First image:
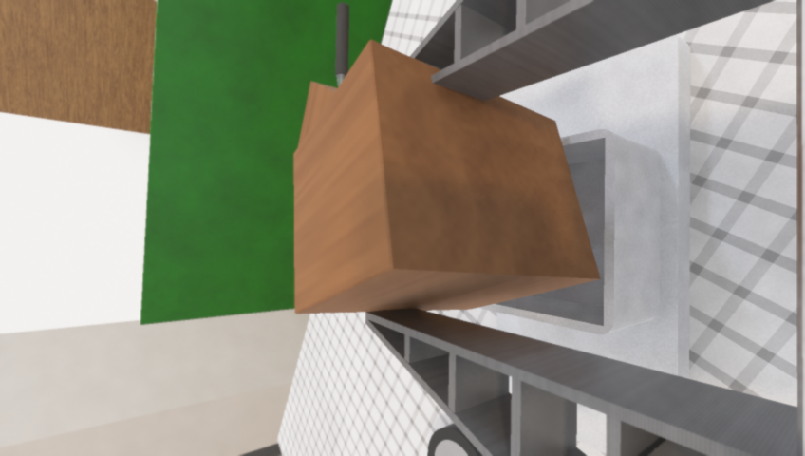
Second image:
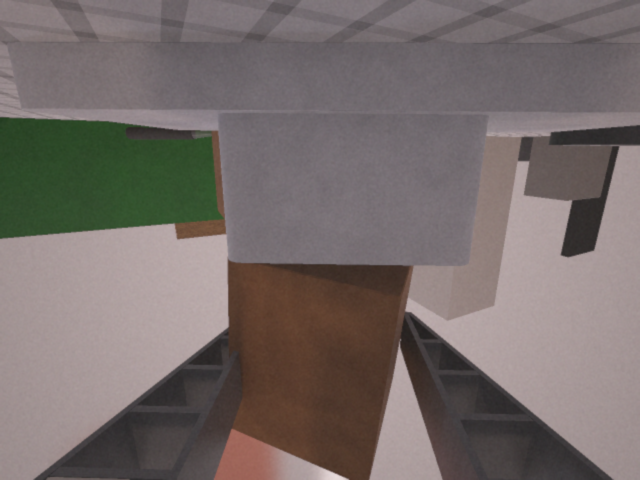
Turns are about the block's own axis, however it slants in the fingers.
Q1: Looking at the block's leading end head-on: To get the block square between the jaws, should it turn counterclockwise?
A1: Yes

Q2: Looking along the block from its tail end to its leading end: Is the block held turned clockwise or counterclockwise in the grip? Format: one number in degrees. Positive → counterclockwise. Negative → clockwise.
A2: 19

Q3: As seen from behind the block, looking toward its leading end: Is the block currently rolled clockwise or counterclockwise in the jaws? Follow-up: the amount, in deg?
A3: 19° counterclockwise
